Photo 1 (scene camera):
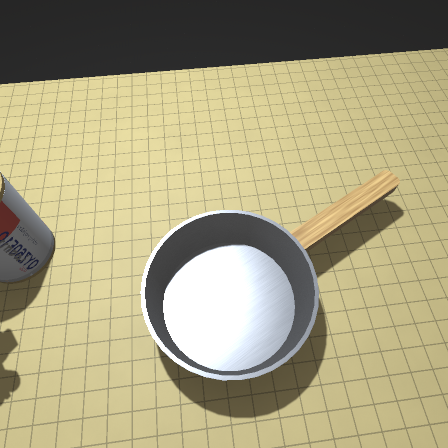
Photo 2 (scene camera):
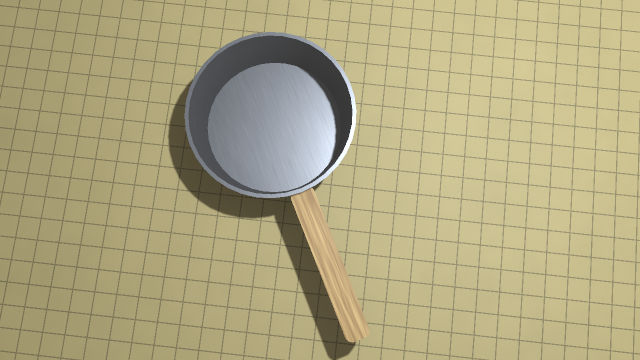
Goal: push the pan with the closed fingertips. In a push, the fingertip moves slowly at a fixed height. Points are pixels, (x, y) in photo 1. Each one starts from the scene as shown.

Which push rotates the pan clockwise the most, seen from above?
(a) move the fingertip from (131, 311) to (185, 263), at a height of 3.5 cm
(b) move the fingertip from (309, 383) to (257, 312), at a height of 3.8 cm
(a)

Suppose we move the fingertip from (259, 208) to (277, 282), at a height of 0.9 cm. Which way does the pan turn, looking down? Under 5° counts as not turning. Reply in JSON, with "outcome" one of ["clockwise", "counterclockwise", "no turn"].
{"outcome": "clockwise"}

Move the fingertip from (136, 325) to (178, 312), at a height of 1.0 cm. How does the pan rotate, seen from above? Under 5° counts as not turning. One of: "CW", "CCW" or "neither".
neither
